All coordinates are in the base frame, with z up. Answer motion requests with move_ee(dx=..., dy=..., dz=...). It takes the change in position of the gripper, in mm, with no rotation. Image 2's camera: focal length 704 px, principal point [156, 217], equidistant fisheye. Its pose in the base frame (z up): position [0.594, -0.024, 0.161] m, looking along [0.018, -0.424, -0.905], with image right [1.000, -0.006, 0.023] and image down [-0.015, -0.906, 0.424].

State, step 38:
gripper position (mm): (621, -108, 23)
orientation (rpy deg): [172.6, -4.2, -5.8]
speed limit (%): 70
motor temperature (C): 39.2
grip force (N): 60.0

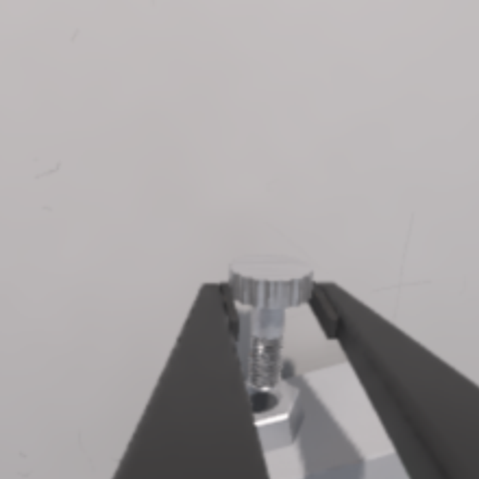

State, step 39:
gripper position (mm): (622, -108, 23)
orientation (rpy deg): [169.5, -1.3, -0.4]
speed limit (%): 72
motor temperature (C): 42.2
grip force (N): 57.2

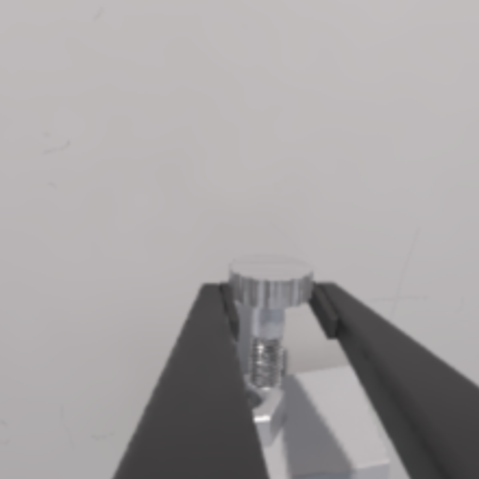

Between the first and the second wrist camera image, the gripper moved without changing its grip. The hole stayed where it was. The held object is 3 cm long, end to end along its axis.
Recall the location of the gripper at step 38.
(621, -108, 23)
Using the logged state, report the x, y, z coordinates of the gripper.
(622, -108, 23)
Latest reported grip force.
57.2 N
